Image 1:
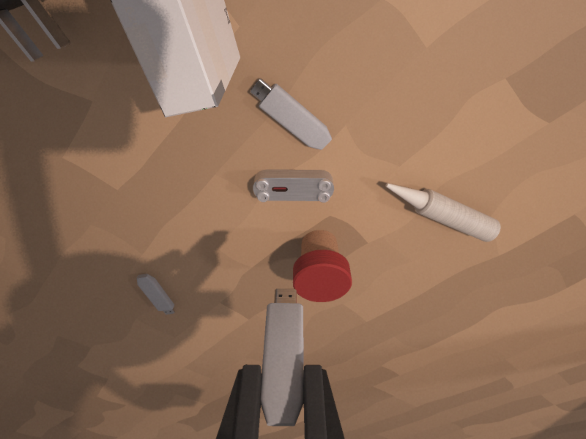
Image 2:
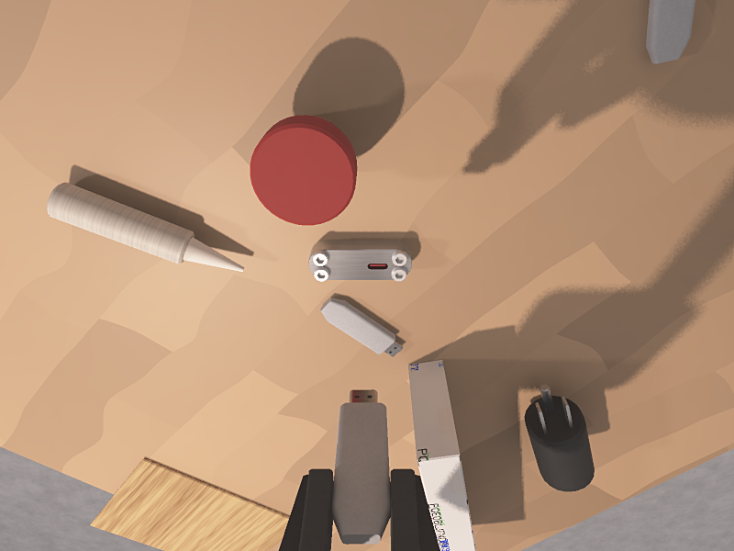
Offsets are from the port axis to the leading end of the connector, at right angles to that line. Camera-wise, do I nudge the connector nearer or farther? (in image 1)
farther
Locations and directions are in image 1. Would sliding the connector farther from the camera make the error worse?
No
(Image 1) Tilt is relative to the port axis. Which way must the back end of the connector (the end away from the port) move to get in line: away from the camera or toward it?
Toward it
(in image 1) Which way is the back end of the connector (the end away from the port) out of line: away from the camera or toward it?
Away from the camera
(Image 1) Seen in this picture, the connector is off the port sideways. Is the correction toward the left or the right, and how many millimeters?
Toward the left, 4.7 mm
